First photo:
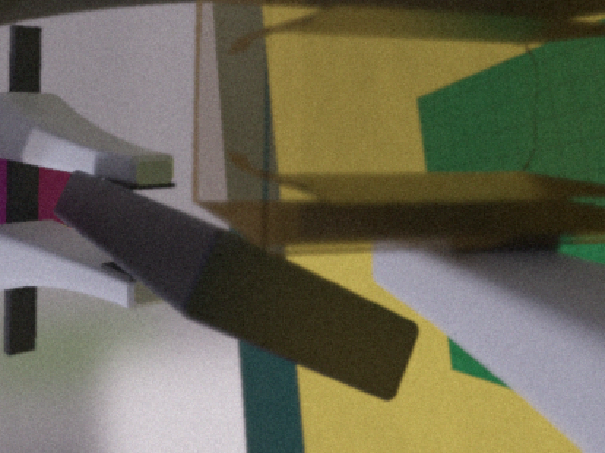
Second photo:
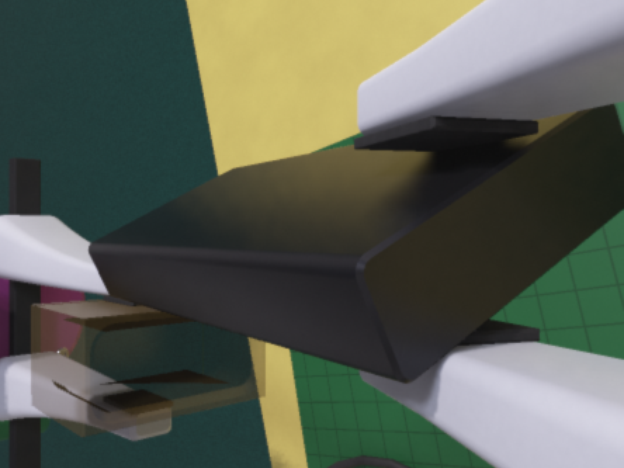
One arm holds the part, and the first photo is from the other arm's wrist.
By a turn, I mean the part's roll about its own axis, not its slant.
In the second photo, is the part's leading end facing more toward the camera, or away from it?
Away
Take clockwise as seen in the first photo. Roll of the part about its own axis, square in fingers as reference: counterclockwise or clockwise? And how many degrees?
26.4° clockwise
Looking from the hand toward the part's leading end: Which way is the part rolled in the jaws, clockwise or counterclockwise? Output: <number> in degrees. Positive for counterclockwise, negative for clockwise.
26.4
